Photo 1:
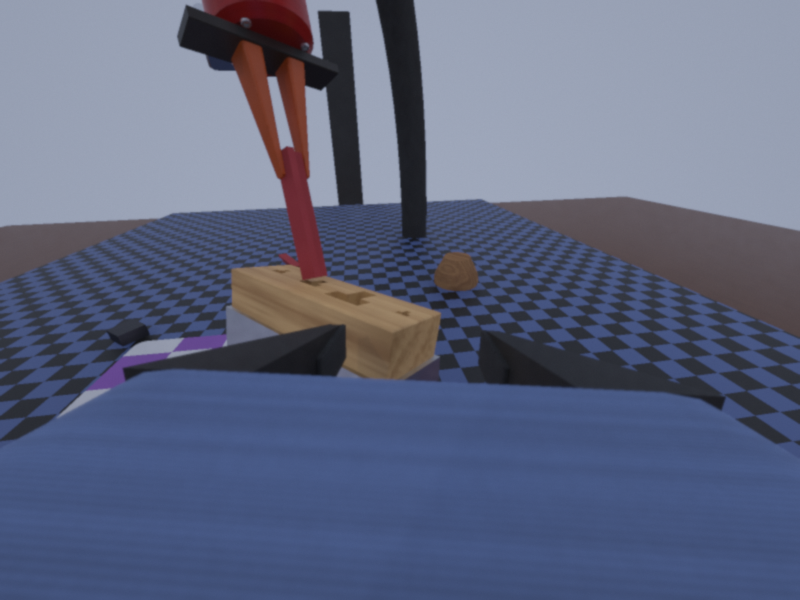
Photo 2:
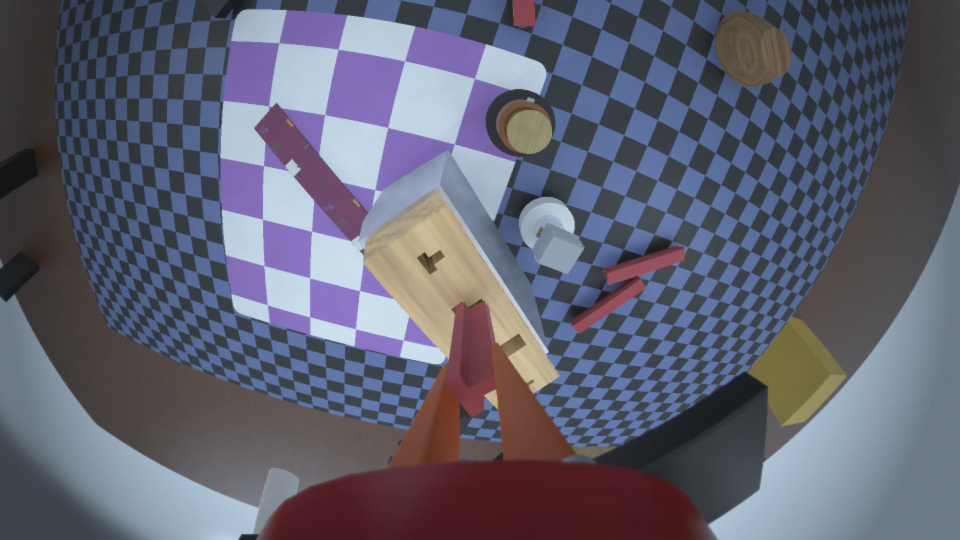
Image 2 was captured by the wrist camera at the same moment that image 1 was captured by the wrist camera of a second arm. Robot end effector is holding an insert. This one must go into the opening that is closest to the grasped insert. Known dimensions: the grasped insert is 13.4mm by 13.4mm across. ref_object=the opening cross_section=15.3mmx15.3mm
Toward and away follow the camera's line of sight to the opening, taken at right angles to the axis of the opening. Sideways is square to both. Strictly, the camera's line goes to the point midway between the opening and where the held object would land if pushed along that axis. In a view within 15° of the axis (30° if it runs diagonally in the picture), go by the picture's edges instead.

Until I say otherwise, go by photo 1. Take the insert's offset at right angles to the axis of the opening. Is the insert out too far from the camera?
Yes
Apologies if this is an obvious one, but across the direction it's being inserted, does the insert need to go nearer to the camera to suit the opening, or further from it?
nearer
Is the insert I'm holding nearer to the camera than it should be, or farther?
It's farther than it should be.
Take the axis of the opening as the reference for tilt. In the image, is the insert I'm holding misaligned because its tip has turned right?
Yes
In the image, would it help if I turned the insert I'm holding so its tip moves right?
No
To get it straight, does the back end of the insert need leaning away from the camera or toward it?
Toward the camera
